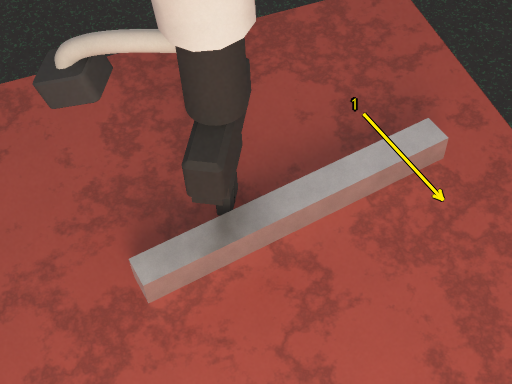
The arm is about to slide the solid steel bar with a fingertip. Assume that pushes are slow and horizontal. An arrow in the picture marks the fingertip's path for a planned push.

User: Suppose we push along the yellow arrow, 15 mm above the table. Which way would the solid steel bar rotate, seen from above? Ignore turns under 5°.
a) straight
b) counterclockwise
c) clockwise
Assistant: c
